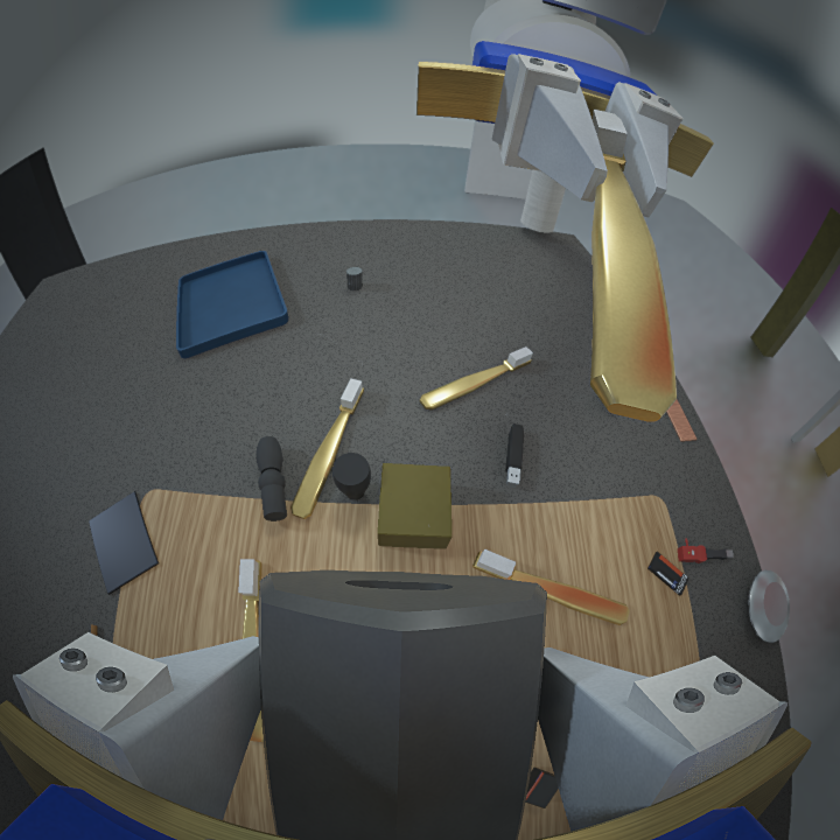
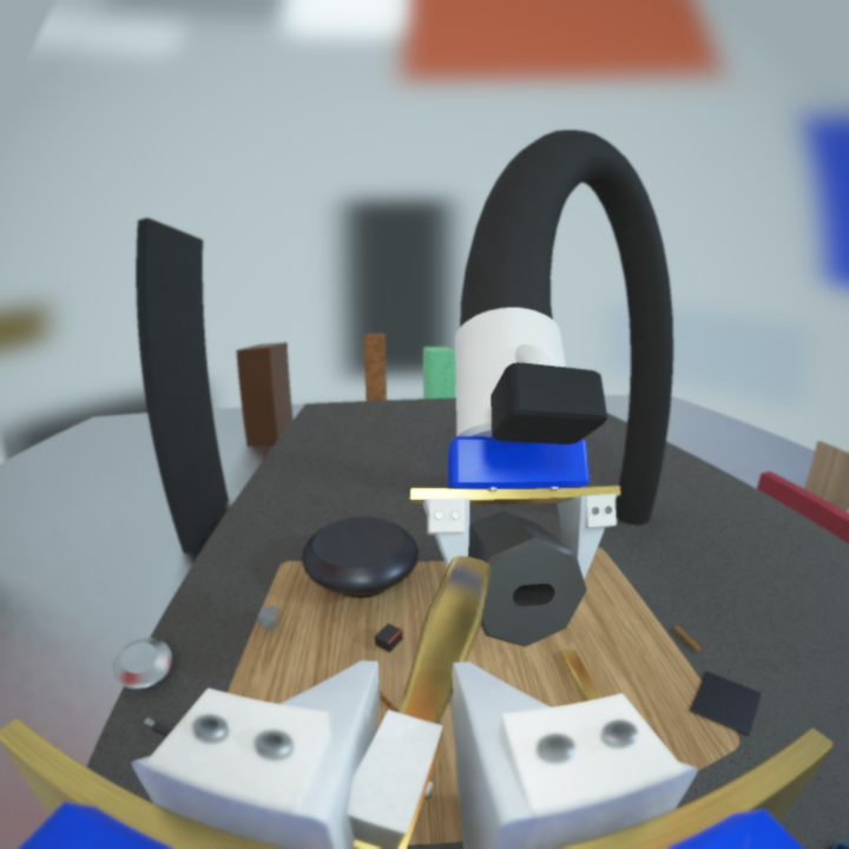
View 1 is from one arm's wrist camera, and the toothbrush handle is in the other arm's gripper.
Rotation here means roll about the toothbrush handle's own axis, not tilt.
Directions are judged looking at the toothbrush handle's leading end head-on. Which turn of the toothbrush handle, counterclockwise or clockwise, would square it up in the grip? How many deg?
Clockwise, 10 degrees
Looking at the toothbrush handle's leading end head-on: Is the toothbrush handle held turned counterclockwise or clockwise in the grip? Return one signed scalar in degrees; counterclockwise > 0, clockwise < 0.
10
